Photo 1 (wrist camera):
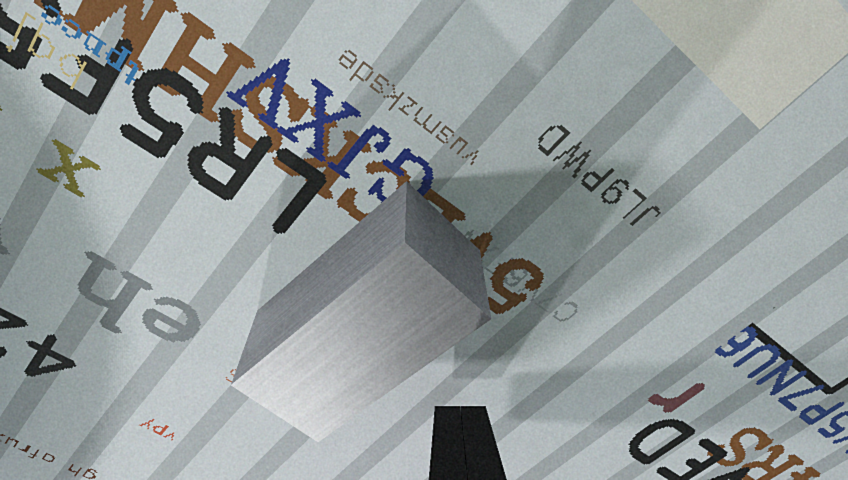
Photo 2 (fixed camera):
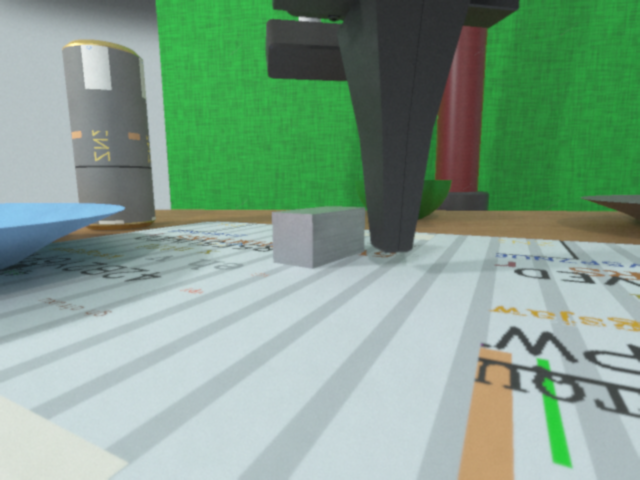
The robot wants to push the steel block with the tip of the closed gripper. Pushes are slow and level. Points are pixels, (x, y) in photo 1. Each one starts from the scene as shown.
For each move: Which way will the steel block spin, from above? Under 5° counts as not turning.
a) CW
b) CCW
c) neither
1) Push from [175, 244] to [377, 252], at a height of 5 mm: a
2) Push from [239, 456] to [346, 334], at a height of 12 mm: c
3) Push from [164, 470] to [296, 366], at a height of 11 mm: c
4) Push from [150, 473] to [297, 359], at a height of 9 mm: c
